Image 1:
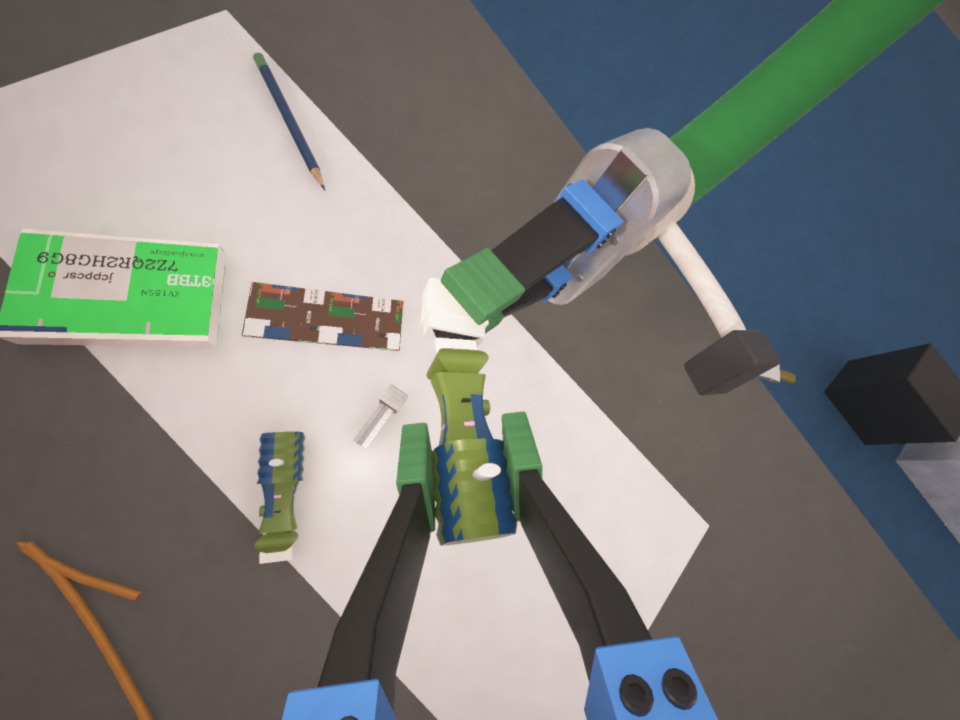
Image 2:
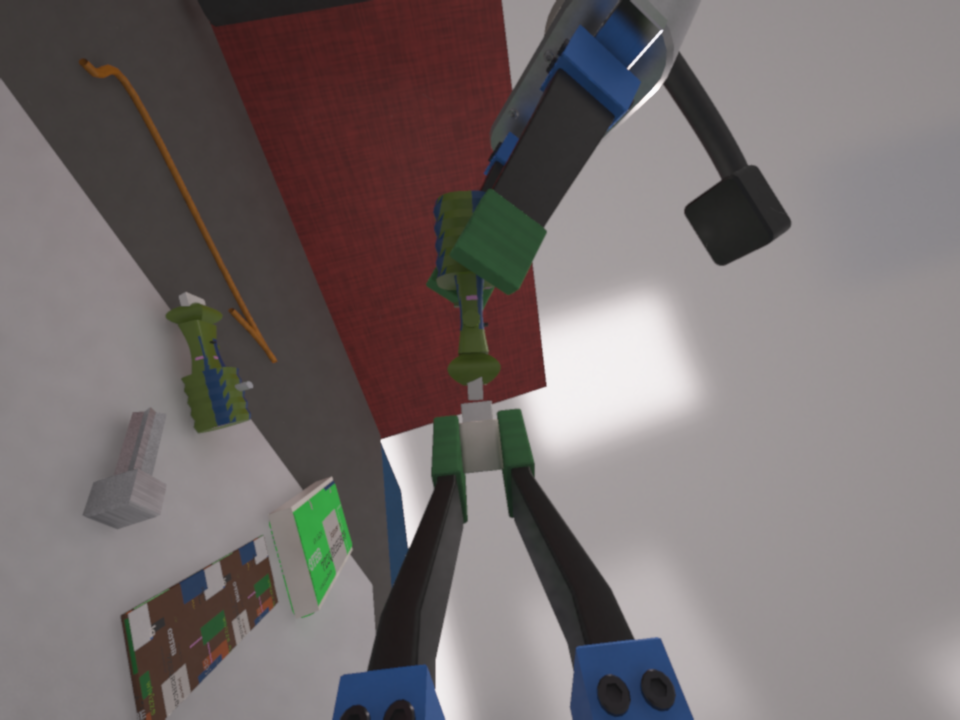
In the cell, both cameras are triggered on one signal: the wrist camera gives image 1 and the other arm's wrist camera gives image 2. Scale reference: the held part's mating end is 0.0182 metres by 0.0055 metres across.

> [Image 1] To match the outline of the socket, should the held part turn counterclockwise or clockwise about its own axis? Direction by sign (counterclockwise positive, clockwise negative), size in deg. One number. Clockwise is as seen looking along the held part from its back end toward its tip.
0
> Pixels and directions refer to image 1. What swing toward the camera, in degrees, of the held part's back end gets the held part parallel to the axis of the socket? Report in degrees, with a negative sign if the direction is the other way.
-1
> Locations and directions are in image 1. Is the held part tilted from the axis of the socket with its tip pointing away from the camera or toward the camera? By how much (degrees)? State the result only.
Away, 1°
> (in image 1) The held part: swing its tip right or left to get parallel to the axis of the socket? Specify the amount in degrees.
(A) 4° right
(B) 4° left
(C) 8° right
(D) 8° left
C
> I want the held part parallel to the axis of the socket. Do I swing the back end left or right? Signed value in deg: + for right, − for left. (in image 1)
-8
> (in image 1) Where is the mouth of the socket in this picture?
(454, 337)
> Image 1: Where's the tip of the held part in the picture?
(453, 342)
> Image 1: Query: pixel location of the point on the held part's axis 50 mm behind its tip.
(467, 457)
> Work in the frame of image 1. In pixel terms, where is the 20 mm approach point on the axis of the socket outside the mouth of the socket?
(452, 379)
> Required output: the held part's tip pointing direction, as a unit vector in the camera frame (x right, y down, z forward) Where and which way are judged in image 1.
[-0.14, -0.88, 0.45]
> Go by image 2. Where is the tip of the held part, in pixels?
(475, 399)
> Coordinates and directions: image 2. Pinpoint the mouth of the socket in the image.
(476, 405)
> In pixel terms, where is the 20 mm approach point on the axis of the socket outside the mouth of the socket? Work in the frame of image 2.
(471, 355)
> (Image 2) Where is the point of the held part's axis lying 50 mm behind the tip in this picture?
(469, 274)
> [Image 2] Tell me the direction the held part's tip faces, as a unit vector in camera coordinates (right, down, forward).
[0.05, 1.00, -0.08]
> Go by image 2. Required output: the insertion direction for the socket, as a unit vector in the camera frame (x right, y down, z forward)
[0.11, 0.97, -0.20]
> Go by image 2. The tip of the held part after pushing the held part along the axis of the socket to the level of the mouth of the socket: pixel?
(476, 405)
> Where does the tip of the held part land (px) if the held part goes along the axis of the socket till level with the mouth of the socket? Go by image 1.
(454, 337)
